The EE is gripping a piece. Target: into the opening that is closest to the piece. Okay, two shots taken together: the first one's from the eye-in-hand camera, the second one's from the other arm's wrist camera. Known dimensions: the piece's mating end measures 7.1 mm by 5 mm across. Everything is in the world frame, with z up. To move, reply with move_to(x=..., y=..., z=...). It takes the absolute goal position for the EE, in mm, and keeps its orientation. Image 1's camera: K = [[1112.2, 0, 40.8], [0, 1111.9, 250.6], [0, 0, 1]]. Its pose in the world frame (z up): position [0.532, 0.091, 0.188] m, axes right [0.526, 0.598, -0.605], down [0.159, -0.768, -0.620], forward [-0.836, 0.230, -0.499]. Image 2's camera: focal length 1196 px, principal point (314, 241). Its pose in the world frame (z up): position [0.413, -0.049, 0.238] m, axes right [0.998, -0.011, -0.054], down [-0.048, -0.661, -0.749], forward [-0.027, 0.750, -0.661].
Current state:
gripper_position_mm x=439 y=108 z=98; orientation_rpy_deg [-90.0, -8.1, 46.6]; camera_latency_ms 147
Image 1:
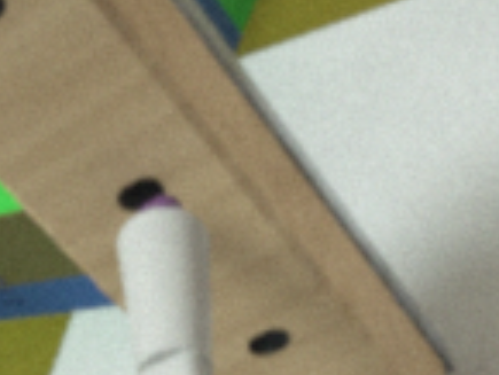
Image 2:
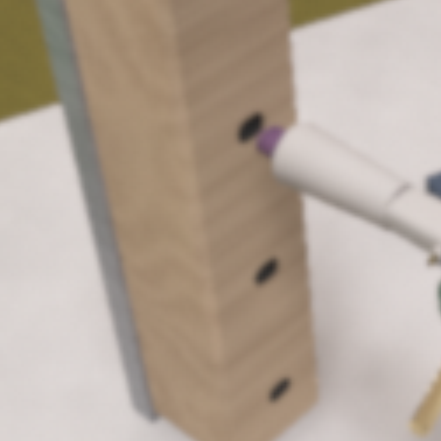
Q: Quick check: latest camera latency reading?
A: 147 ms

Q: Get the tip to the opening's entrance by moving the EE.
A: move_to(x=436, y=109, z=100)
